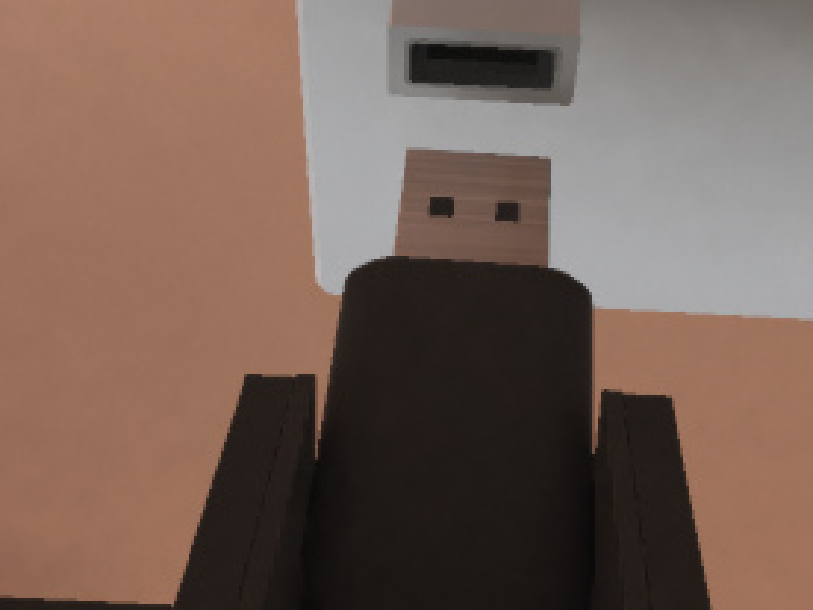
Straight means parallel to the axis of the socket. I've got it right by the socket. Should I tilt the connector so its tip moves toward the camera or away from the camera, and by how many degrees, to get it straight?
Tip away from the camera, 2°
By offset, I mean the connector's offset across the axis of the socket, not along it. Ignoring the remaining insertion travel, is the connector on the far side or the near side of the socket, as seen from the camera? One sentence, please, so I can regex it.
It is on the far side.
